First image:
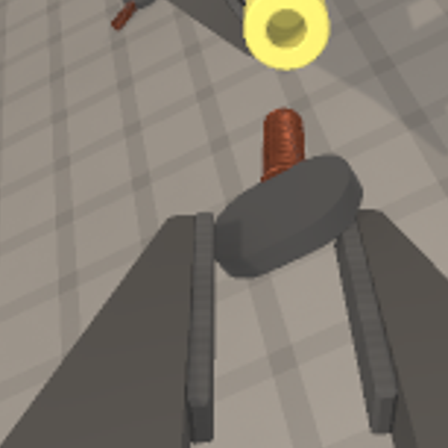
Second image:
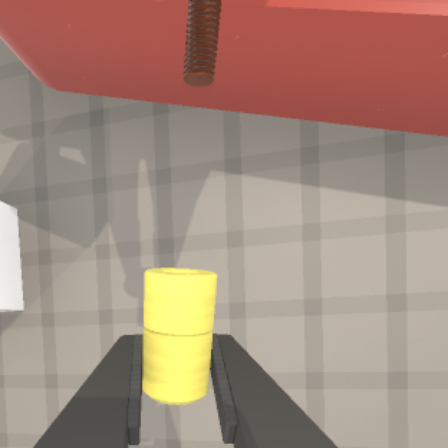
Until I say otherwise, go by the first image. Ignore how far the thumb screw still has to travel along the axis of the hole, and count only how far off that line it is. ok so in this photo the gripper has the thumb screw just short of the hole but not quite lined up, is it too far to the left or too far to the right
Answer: too far to the left

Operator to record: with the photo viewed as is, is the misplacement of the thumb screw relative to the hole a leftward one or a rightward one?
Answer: Leftward

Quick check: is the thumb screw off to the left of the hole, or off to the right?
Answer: It's off to the left.
